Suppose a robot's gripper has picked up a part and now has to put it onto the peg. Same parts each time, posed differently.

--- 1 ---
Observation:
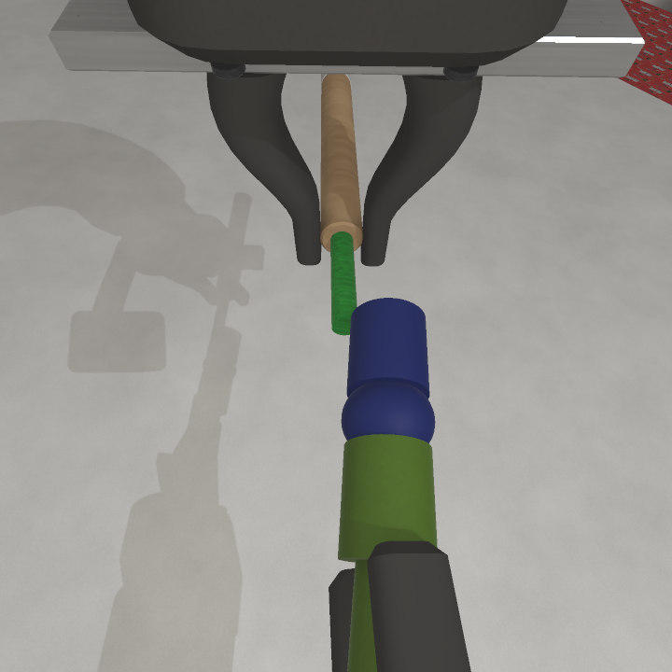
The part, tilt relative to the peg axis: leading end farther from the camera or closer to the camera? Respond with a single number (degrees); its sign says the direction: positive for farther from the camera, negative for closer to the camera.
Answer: -4
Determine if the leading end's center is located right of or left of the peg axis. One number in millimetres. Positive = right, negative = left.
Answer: +9.6
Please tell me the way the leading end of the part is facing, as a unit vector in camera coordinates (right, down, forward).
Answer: [0.06, -0.85, 0.52]

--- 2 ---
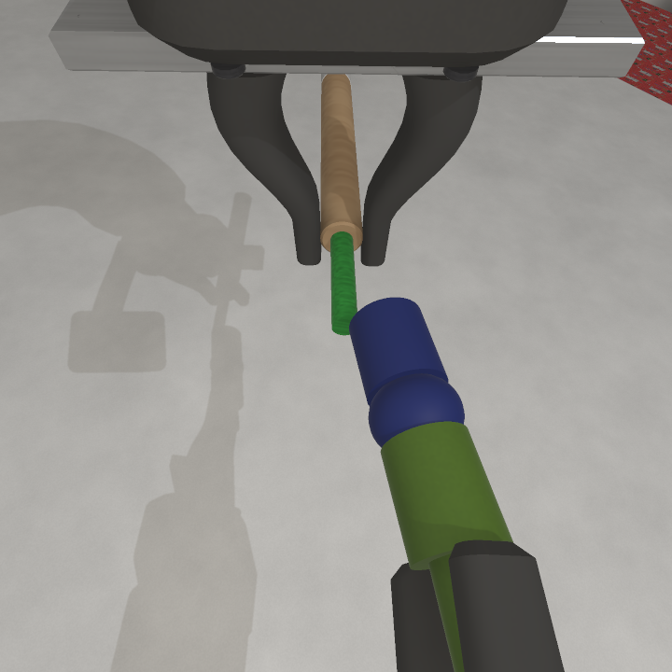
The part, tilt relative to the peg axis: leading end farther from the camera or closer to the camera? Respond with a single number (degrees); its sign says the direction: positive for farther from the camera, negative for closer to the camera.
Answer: +1
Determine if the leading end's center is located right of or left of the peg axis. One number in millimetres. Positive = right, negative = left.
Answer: +8.9
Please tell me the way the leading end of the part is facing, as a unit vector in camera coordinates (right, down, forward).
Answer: [-0.18, -0.78, 0.60]

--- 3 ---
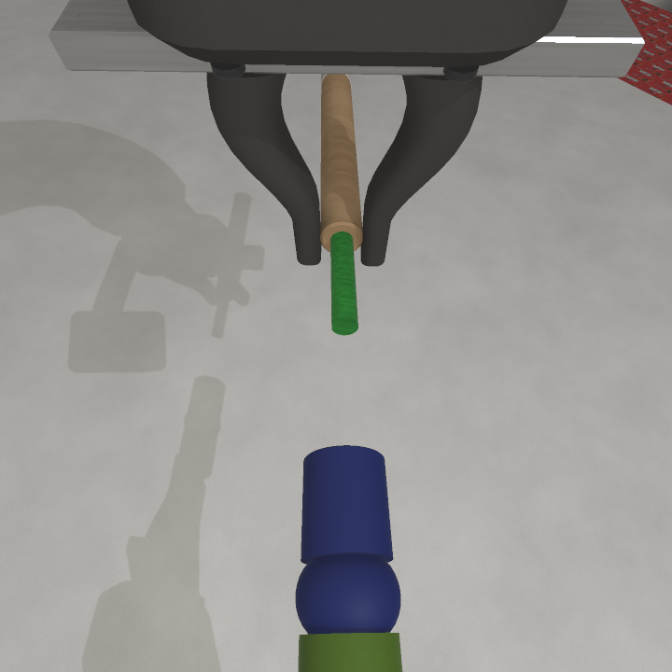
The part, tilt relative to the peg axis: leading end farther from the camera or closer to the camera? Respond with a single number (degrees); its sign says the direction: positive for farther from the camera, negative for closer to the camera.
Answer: 0
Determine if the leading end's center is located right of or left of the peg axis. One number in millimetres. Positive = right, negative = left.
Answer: -1.1
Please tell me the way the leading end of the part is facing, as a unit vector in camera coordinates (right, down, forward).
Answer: [-0.02, -0.81, 0.59]
